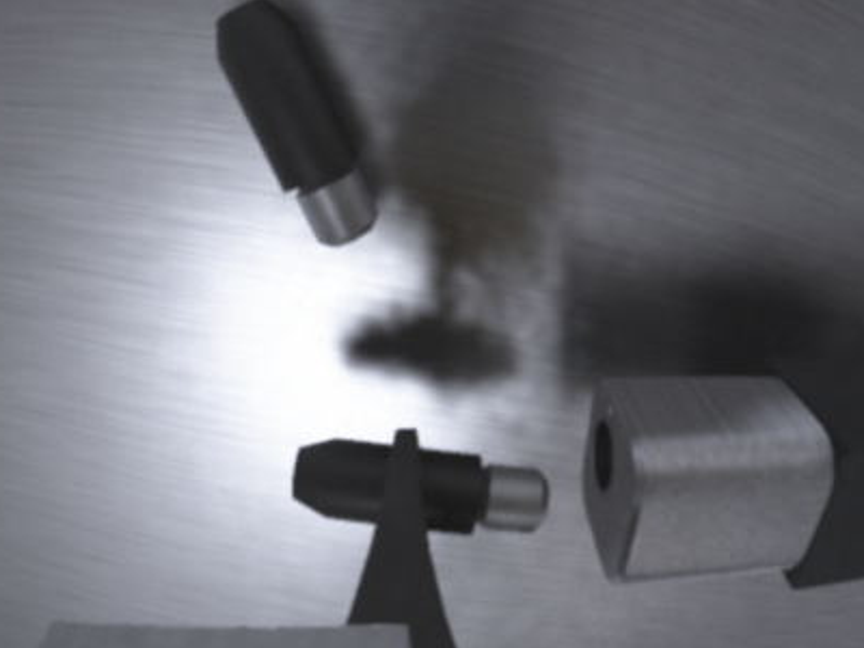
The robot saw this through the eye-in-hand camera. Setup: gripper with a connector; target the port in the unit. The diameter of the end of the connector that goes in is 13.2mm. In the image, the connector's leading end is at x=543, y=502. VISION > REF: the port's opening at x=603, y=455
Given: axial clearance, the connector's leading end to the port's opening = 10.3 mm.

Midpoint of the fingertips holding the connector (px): x=412, y=480
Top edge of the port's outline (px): x=601, y=419
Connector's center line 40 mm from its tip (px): x=344, y=479
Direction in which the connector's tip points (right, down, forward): [0.99, 0.12, 0.01]
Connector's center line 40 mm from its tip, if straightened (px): x=344, y=504
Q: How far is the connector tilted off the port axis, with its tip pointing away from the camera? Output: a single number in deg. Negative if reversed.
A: +3
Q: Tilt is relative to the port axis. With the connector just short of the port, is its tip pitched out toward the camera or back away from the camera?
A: Back away from the camera
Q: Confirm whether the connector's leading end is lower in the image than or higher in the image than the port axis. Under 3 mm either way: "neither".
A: Lower
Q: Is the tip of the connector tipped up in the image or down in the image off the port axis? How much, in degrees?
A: Down, 7°
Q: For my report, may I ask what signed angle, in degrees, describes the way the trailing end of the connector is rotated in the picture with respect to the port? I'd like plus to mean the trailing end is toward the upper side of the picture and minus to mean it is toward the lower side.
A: +7°
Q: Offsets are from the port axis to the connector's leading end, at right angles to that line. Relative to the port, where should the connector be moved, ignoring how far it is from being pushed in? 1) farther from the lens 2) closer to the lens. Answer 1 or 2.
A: 2
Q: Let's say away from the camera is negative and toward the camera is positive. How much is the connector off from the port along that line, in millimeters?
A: -8.6 mm
